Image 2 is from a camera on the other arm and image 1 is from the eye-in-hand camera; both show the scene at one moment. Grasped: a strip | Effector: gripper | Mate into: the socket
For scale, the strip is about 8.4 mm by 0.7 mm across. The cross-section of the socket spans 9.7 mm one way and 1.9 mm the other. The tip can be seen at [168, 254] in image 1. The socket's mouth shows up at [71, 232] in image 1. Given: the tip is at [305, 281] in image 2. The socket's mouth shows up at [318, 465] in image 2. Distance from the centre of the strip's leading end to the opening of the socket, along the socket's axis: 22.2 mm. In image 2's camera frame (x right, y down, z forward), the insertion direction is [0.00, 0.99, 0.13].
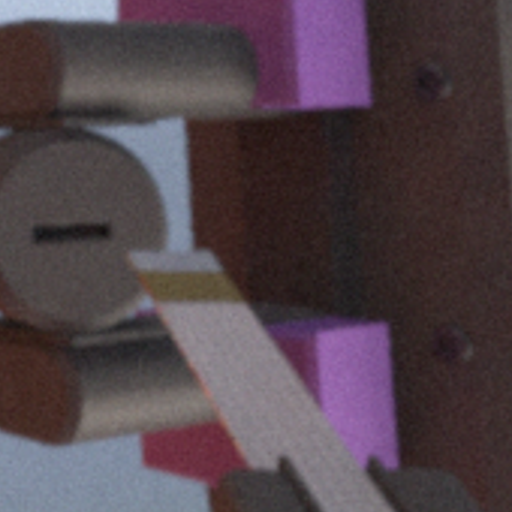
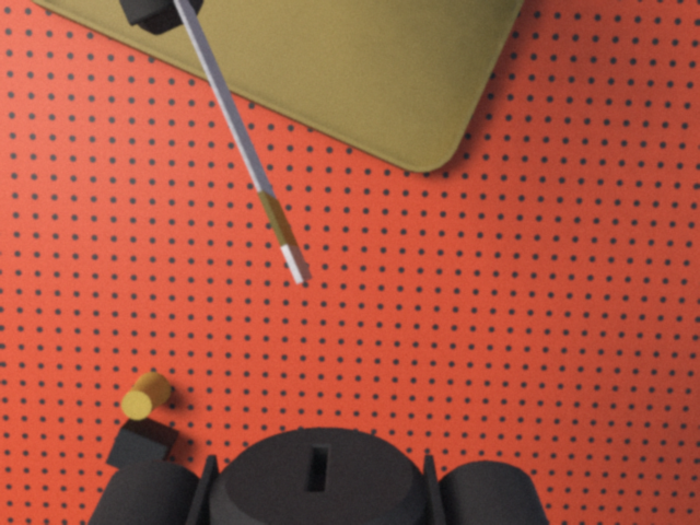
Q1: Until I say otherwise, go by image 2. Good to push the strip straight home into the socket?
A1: Not yet. Swing the strip's back end 23 degrees right and 11 degrees towards the camera, pivoting on its tip. Move the strip 1.2 mm right and 1.3 mm away from the camera. Then push it straight in.
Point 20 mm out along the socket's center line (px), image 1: [145, 242]
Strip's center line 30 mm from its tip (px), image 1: [283, 433]
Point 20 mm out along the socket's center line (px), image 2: [317, 298]
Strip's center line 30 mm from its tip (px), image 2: [195, 29]
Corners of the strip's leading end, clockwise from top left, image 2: [296, 284], [302, 281], [313, 278], [307, 280]
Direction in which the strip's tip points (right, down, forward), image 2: [0.40, 0.91, -0.02]
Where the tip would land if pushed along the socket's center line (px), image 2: [307, 472]
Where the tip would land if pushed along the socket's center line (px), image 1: [82, 241]
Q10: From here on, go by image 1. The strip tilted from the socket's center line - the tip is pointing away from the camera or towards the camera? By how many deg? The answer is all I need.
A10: Away, 4 degrees
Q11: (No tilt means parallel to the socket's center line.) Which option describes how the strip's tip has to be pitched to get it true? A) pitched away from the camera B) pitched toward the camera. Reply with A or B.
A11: B
